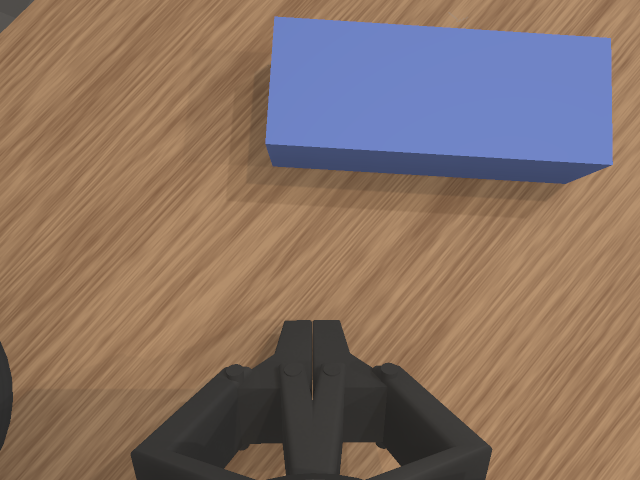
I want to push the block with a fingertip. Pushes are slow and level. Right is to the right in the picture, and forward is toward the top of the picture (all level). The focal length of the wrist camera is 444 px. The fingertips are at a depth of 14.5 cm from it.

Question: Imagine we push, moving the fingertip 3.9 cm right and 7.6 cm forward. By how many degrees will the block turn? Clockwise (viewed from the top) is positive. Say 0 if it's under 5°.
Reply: 0

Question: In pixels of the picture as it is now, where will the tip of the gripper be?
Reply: (426, 121)

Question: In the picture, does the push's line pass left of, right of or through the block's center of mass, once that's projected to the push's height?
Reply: Through it
